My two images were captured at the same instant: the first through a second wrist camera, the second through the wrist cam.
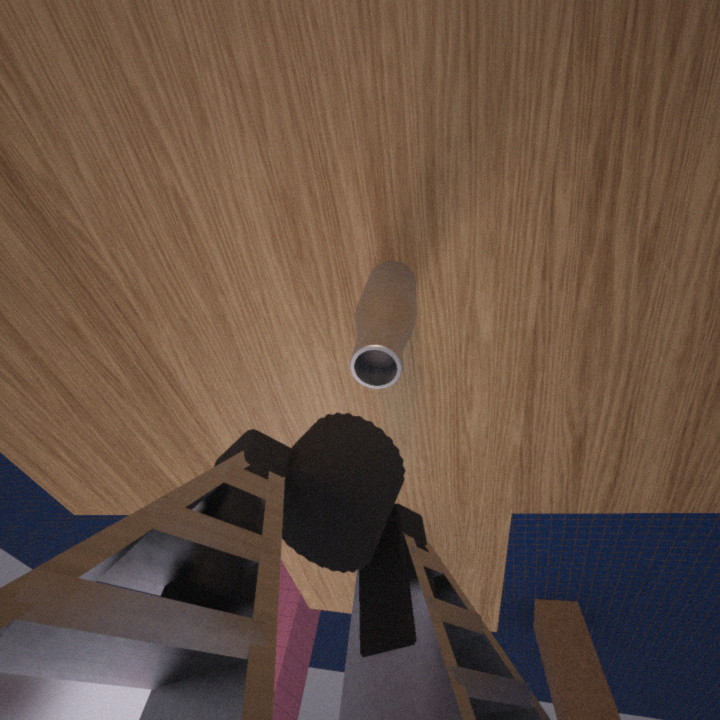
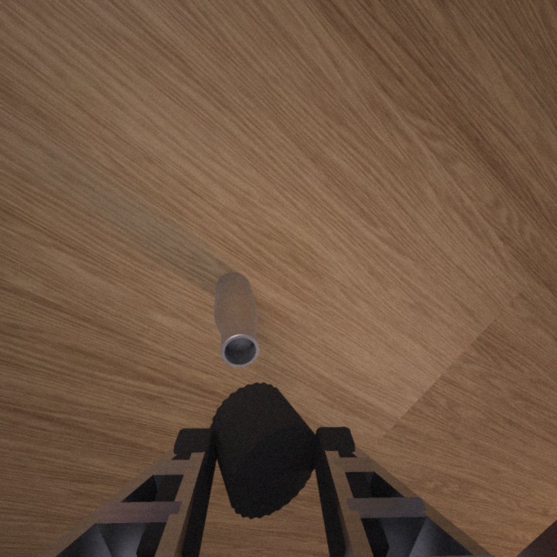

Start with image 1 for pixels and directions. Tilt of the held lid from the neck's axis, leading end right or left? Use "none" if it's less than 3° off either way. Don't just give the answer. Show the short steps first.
Leading end at (354, 458)
10 mm back along its center line: (333, 489)
If it were straight, that would be at (346, 497)
The difference has a component of 14.0 px left
At about 4.91 px/mm, that's 14.0 / 4.91 = 2.9 mm
Its tail end leans asin(2.9 / 10) = 17° that way, so its leading end points right
Final answer: Right
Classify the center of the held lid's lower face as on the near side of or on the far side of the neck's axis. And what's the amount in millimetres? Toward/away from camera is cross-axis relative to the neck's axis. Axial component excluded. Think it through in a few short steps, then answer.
Image 1: leading end at (354, 458), neck at (375, 368)
Image 2: leading end at (249, 419), neck at (240, 351)
Let g be the gap along the axis, d the offset away from image 1's camera, and s the offset to the right in image 1
s ≈ -0.9 mm
In image 1 it looks 21.2 mm out along the axis: 0.56 g + 0.83 d + 0.01 s = 21.2
In image 2 it looks 20.1 mm out along the axis: 0.57 g - 0.7 d + 0.43 s = 20.1
Solving: g = 36.8 mm, d = 0.7 mm
Final answer: 0.7 mm to the far side
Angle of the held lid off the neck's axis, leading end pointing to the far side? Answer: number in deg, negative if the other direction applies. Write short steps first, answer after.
Leading end at (354, 458)
10 mm back along its center line: (333, 489)
If it were straight, that would be at (346, 497)
The difference has a component of 2.4 px to the near side
At about 2.93 px/mm, that's 2.4 / 2.93 = 0.8 mm
Its tail end leans asin(0.8 / 10) = 5° that way, so its leading end points to the far side
Final answer: +5
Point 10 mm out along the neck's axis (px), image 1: (371, 386)
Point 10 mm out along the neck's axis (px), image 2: (242, 365)
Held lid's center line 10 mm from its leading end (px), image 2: (263, 444)
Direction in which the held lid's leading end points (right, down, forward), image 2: [-0.46, -0.19, 0.87]
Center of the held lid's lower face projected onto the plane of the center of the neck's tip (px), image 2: (241, 349)
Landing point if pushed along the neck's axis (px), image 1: (372, 369)
